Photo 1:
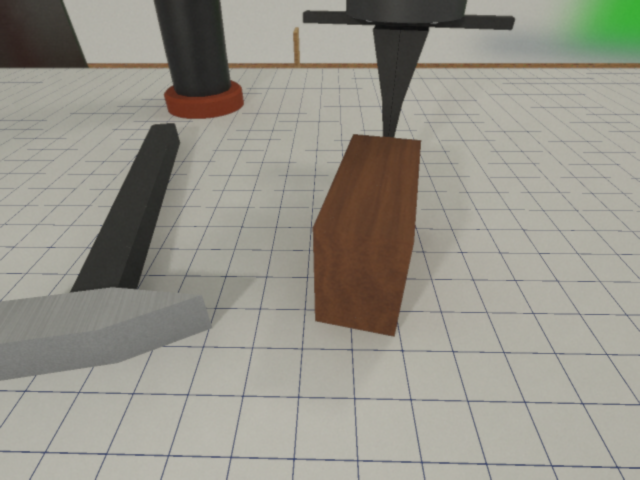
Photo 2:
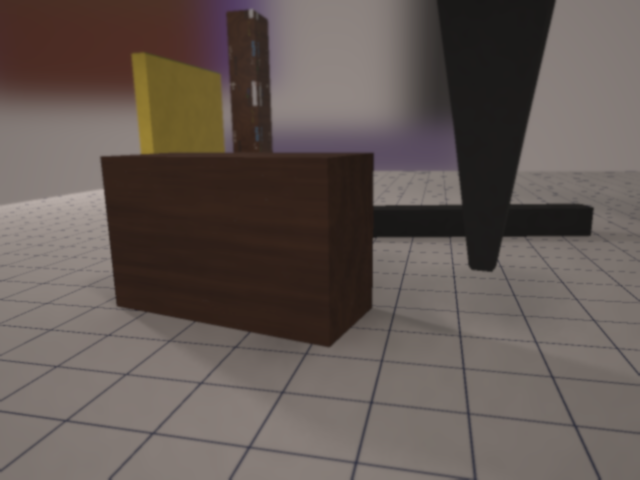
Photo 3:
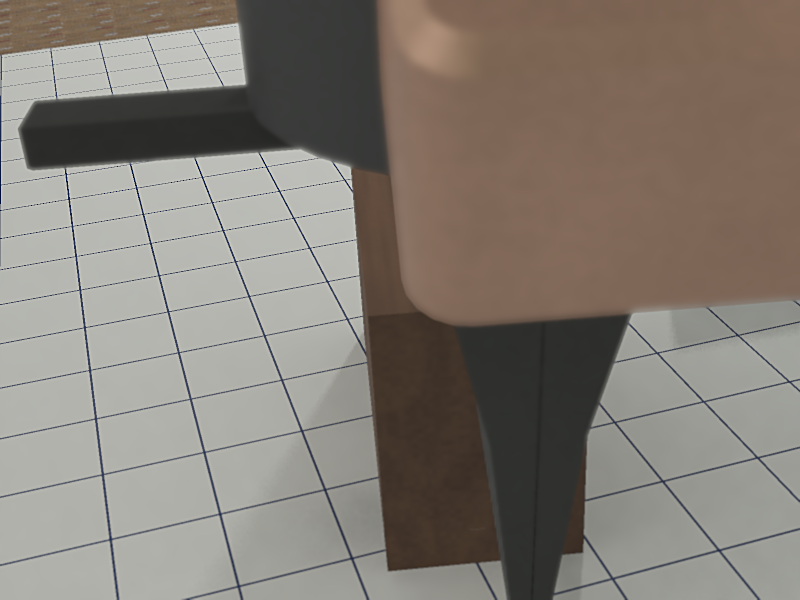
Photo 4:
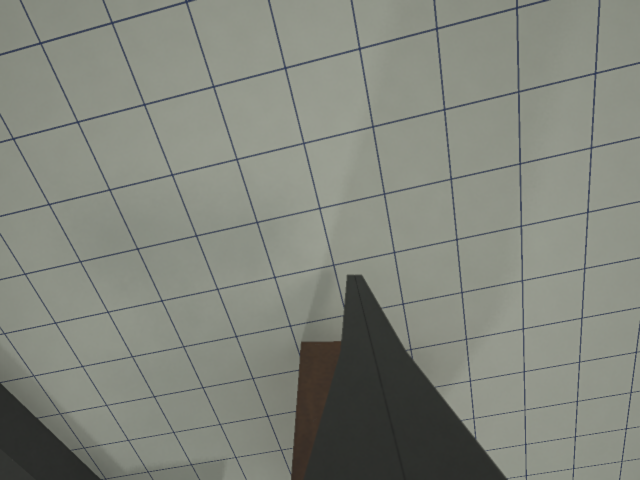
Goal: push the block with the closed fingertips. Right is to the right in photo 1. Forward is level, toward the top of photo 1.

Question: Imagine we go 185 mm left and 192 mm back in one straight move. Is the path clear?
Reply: No.
